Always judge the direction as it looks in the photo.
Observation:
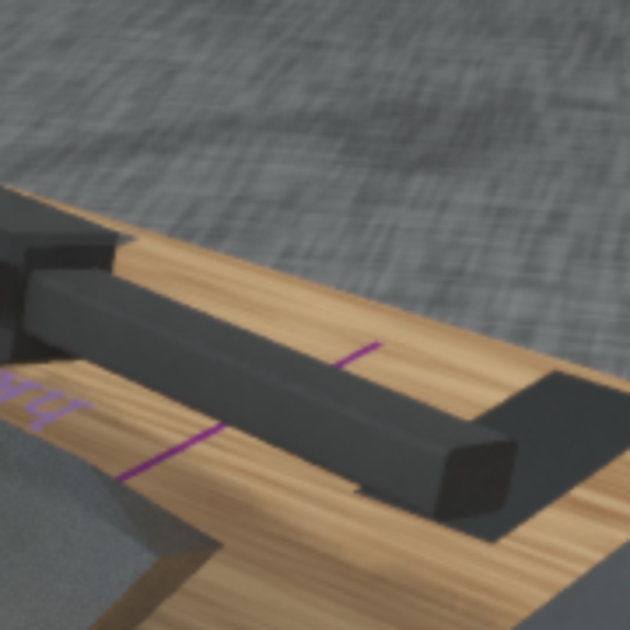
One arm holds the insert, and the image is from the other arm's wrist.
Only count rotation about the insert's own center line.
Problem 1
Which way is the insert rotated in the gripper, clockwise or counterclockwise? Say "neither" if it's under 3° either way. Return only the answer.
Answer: Counterclockwise

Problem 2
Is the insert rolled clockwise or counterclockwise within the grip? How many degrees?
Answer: Counterclockwise, 20°
